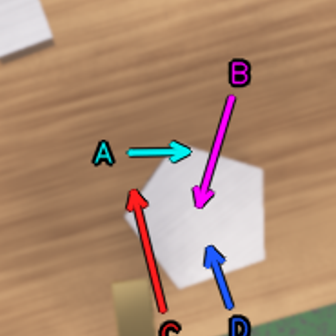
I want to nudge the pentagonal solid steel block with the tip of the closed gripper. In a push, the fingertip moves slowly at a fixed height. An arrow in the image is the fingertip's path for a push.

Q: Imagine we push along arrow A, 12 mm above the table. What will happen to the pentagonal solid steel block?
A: It slides, and turns clockwise by about 25° (seen from above).
